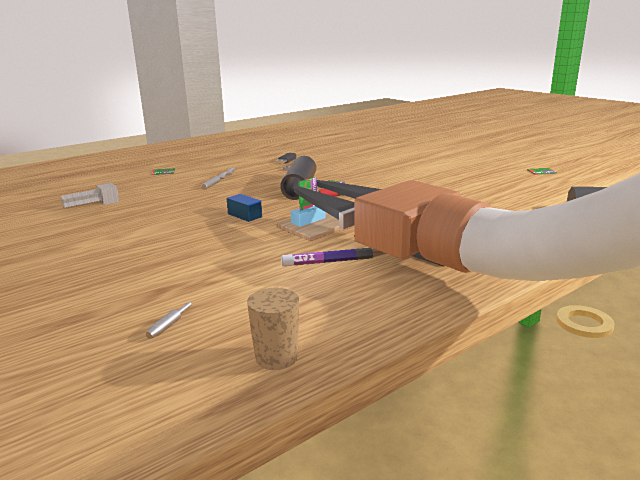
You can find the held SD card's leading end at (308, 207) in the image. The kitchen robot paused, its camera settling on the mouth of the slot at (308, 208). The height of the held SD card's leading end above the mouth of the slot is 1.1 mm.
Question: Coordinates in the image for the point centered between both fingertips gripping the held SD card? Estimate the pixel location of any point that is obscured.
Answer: (304, 185)
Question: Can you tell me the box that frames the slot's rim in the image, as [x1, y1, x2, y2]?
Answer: [297, 205, 318, 211]
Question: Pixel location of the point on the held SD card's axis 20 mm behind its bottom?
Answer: (307, 190)
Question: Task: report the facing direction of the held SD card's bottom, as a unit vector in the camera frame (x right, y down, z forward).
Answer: [0.02, 0.92, 0.39]
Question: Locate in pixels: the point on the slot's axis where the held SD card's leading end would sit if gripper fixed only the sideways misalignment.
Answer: (308, 207)
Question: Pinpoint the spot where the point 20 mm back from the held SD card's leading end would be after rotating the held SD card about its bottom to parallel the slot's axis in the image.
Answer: (307, 190)
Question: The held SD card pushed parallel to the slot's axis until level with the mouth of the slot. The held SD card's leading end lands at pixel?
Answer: (308, 208)
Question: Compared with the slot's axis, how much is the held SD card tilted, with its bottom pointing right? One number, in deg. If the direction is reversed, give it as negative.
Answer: -0.1
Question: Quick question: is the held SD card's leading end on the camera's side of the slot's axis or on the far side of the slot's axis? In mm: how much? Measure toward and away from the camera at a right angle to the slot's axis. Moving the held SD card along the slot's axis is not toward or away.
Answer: Can't tell exactly from this view: somewhere between 12 mm to the camera's side and 2 mm to the far side. I'd look again from closer, or from another side.
